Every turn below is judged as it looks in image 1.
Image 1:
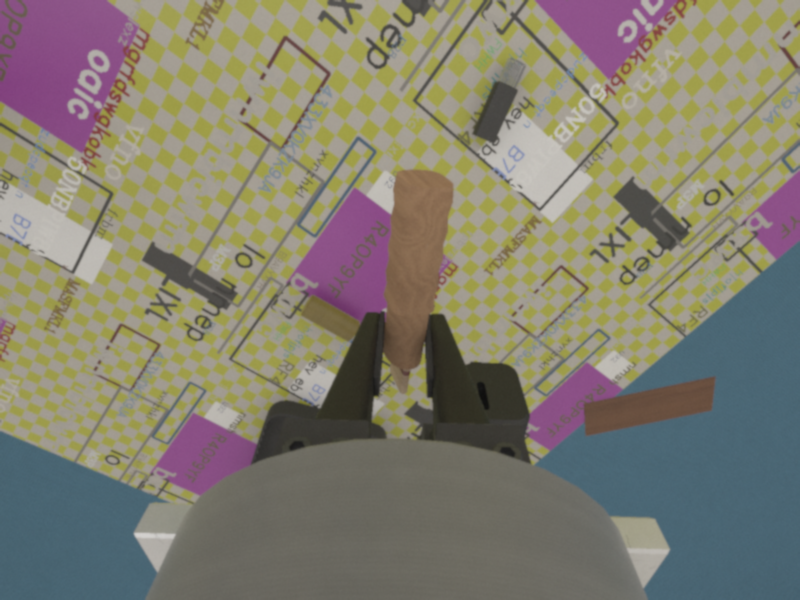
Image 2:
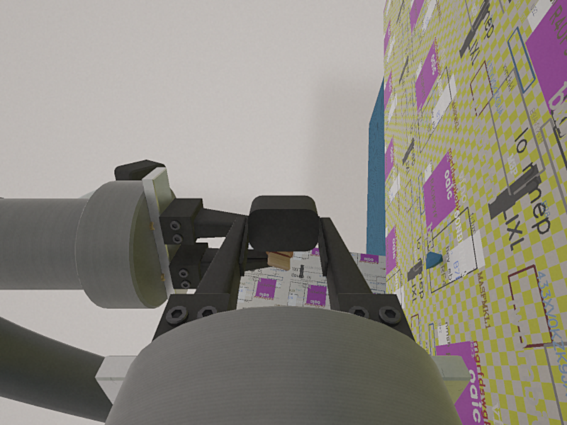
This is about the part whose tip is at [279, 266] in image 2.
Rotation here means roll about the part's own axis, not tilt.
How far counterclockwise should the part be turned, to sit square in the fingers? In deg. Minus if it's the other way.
-21
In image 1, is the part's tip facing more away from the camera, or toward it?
away
